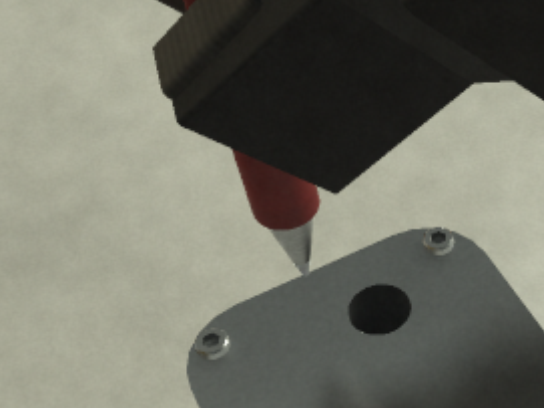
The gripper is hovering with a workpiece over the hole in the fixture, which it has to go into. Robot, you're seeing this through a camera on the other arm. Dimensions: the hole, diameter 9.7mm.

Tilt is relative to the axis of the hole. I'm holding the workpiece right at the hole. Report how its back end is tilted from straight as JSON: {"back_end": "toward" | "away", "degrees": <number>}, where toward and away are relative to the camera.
{"back_end": "toward", "degrees": 1.5}

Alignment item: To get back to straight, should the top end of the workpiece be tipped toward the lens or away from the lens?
The top end should be tipped 1.5° away from the lens.

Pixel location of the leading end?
[305, 273]

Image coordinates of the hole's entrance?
[379, 309]

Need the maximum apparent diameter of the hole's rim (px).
64 px

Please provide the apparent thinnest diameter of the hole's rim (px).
50 px

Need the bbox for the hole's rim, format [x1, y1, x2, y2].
[347, 284, 411, 334]

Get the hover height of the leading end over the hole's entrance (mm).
12 mm

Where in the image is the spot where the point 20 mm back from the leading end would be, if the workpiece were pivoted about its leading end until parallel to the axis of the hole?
[279, 178]

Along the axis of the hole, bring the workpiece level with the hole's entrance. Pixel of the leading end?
[319, 323]
